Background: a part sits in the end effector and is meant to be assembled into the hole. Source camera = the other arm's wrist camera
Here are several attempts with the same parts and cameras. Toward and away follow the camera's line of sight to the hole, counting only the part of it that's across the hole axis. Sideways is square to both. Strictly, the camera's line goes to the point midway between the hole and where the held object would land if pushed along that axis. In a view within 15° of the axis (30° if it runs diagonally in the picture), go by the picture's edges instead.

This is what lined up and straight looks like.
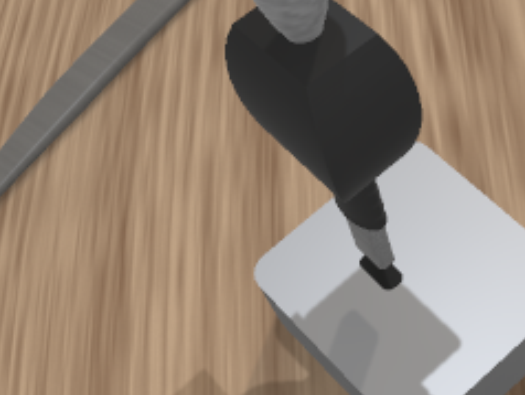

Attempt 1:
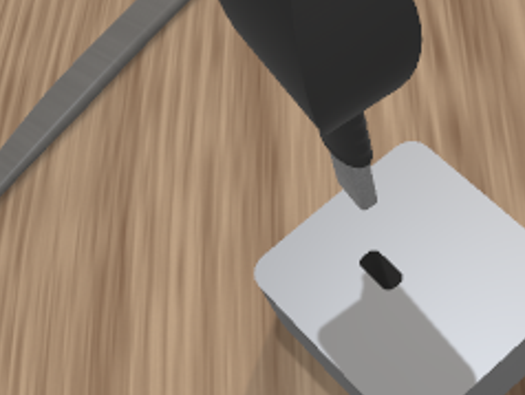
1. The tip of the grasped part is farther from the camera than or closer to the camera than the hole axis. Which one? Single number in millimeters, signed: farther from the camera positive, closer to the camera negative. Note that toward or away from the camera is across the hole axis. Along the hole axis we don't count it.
+1.9
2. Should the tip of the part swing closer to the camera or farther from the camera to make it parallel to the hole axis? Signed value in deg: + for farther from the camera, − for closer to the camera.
-4.4
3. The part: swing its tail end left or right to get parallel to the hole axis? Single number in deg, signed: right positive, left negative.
-1.9
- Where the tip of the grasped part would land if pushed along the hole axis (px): (380, 259)
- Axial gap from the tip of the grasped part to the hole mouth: 22.1 mm

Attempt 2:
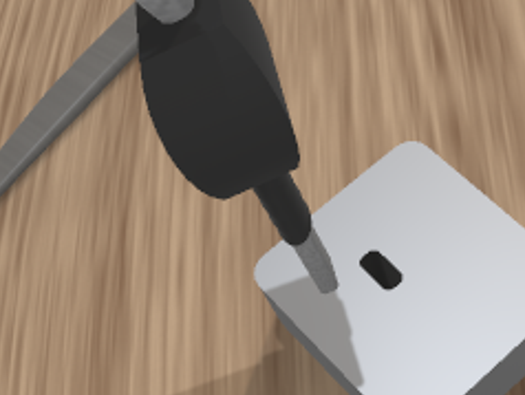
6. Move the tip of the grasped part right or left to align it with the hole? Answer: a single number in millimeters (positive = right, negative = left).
+8.8
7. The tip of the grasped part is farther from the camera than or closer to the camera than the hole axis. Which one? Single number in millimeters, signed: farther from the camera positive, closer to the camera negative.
-3.5
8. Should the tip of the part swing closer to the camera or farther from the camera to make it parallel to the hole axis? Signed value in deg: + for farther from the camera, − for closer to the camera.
+10.9
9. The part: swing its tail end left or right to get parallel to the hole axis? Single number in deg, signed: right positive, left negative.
+4.5
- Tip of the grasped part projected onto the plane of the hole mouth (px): (339, 305)
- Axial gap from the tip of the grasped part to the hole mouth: 11.2 mm

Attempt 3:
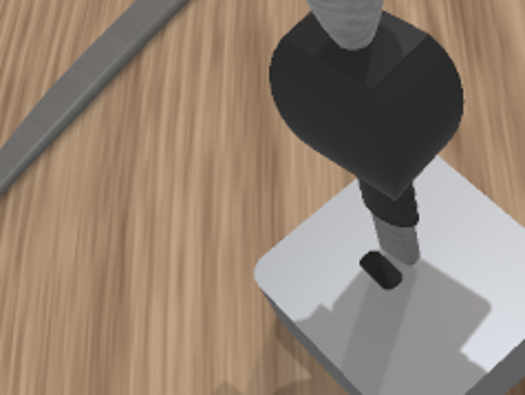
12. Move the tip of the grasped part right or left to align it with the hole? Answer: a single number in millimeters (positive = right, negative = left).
-4.1
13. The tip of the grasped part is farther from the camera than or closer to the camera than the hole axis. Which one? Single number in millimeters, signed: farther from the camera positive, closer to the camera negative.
+1.6
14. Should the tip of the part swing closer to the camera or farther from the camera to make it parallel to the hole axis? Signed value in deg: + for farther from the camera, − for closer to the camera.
-0.5
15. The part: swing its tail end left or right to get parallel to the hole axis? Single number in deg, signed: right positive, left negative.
-1.6
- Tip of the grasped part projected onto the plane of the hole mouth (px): (401, 254)
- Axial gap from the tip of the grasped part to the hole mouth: 1.4 mm

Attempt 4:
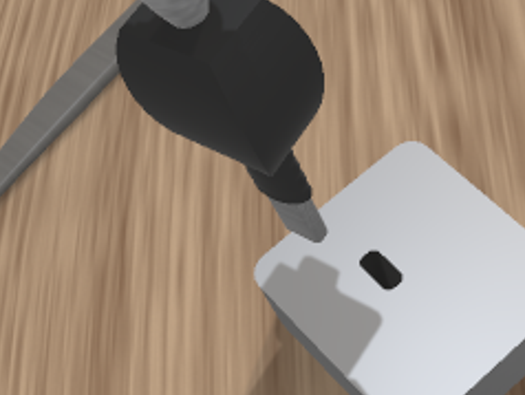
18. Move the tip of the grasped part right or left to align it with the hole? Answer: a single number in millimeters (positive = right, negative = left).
+9.1
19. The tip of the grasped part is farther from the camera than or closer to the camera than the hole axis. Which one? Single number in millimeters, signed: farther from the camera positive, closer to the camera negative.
+6.7
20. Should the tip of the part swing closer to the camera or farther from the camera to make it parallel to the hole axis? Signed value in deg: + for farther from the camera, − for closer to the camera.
-1.2
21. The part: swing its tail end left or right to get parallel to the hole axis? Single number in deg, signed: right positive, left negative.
+2.8
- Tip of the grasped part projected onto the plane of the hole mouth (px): (319, 258)
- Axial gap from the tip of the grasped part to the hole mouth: 10.0 mm

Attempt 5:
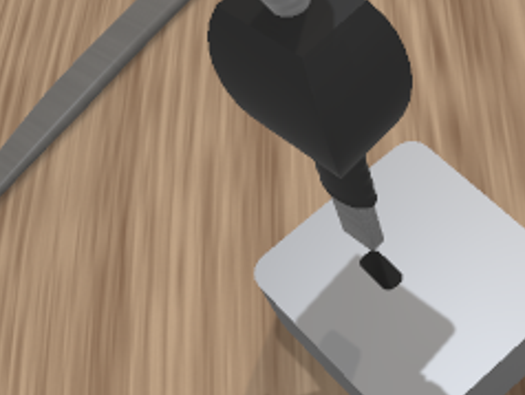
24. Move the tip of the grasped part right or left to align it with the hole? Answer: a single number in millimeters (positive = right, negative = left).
+0.9
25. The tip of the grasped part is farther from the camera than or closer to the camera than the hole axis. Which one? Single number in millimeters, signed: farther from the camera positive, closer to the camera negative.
+2.2
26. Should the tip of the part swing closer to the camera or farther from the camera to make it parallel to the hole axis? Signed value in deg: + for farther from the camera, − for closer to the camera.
-0.5
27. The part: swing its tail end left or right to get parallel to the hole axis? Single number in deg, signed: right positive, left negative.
-0.3
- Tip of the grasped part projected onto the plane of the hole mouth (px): (372, 260)
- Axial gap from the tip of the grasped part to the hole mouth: 9.3 mm

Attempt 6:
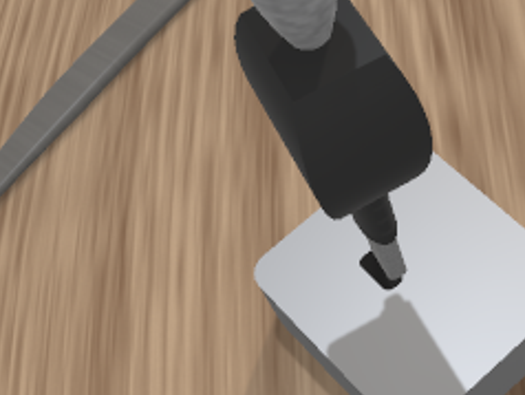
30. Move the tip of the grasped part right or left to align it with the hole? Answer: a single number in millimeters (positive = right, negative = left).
-1.7
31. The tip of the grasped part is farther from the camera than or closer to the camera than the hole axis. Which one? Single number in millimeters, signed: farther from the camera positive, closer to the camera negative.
-6.0
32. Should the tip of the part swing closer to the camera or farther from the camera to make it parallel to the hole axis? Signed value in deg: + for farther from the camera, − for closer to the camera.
-1.9
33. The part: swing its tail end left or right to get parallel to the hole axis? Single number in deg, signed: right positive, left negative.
+1.2
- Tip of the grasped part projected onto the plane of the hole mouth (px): (400, 296)
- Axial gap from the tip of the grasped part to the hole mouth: 13.1 mm

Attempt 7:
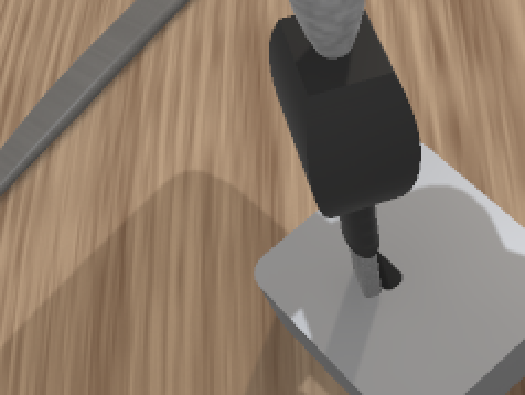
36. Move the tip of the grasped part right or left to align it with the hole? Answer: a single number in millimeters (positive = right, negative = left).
+2.8
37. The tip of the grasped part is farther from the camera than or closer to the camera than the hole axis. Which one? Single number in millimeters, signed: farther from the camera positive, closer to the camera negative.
-1.2
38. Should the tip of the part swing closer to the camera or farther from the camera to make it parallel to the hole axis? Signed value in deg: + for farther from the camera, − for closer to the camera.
+3.1
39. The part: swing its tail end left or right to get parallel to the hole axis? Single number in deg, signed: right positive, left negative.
-6.1
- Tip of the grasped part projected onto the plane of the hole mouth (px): (367, 281)
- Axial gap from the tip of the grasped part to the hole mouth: 0.5 mm
